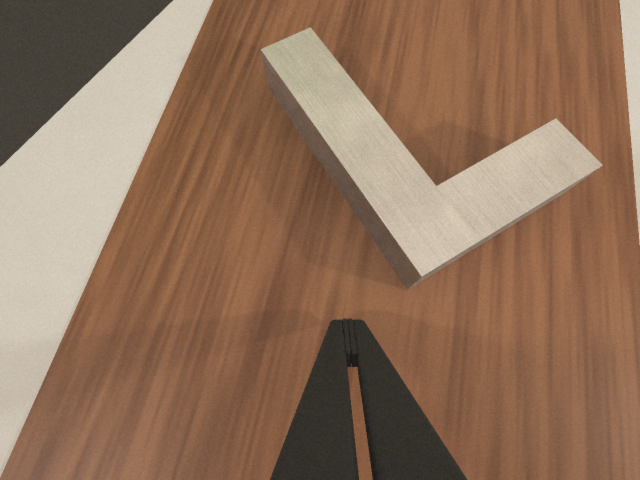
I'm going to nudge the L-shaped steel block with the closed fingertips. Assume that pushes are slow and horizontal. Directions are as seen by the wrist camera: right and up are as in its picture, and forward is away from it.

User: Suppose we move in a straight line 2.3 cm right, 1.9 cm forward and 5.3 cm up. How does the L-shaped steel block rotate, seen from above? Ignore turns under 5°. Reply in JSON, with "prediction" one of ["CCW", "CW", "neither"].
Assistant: {"prediction": "CCW"}
